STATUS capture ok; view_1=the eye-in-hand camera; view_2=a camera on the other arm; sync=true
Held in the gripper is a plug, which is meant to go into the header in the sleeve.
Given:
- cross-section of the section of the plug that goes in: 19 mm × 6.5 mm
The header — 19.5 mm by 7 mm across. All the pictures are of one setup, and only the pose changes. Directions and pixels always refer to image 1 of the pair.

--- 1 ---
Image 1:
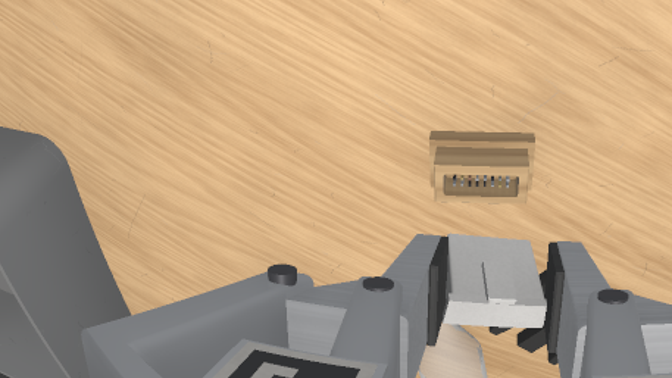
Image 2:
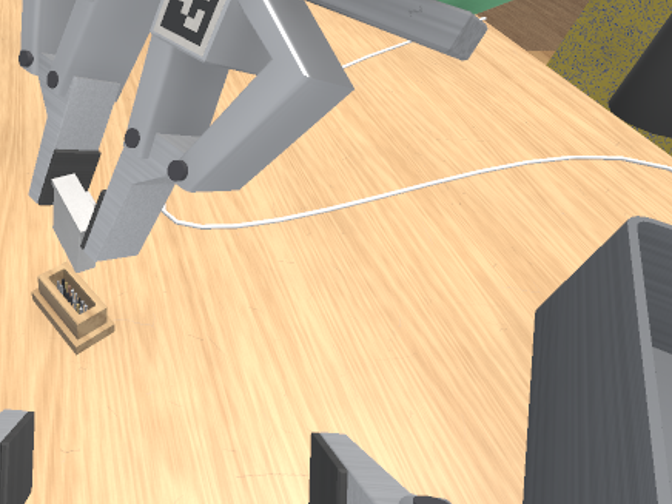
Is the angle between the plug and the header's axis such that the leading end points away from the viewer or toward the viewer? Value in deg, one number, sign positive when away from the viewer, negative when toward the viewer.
0

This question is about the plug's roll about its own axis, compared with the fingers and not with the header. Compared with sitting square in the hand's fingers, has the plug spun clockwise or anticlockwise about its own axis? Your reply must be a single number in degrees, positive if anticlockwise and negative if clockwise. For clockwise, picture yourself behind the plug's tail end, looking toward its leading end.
-11

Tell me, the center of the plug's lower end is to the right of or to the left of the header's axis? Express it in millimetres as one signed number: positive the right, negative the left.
1.8

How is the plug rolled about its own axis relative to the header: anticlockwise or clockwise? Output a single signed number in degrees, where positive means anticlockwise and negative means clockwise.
-11

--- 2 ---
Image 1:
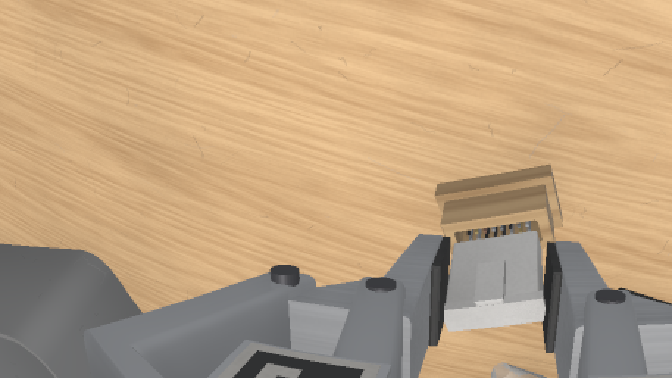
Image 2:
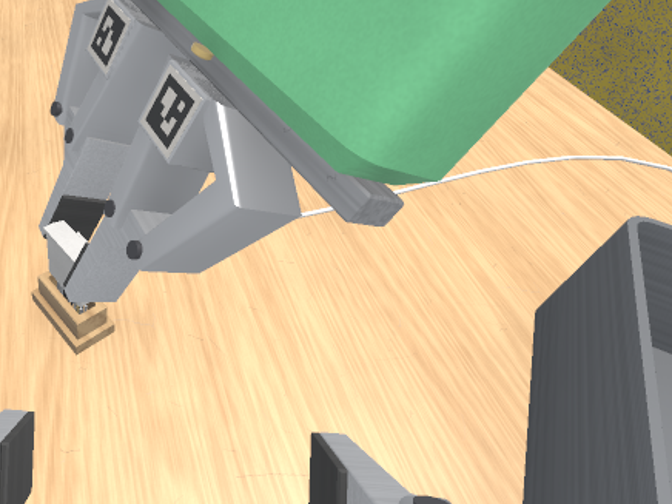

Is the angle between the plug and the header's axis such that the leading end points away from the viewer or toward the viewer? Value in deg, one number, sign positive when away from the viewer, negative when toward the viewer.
0

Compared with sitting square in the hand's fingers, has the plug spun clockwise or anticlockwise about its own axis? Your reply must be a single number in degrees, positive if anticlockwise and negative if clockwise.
15

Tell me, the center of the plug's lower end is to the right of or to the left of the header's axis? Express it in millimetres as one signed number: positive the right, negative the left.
0.0

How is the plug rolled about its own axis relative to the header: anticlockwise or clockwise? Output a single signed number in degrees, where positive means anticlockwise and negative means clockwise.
0
